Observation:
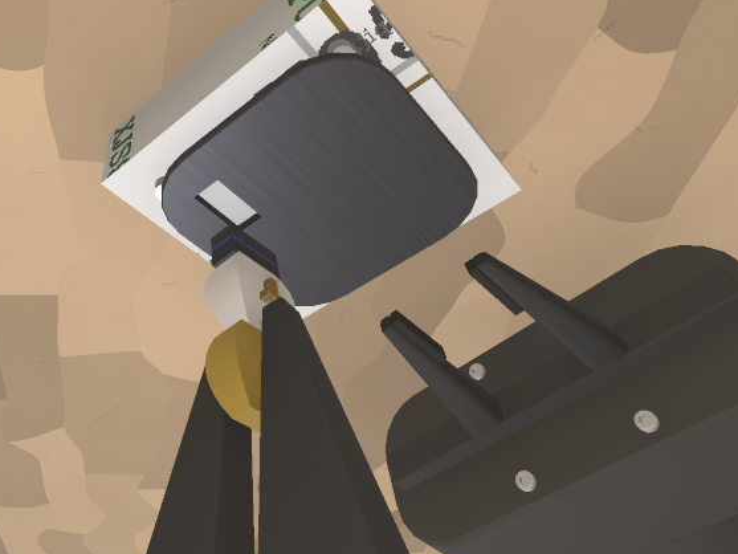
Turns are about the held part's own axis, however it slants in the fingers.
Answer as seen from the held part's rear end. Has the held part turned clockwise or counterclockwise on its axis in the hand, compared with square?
counterclockwise
